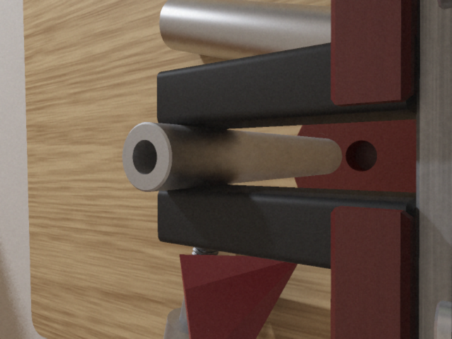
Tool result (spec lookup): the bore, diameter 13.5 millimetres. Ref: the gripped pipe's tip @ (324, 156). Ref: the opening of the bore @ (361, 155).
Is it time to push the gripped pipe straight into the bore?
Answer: Yes. It's lined up and straight, so push it straight in.
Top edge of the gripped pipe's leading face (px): (324, 138)
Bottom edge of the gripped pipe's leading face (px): (324, 174)
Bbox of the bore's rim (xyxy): [345, 140, 377, 171]
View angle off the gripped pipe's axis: 21.2°
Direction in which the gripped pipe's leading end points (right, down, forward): [0.58, -0.02, 0.81]
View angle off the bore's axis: 16.5°
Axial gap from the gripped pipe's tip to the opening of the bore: 42 mm
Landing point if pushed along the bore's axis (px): (361, 155)
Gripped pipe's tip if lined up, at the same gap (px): (324, 156)
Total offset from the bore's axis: 0 mm
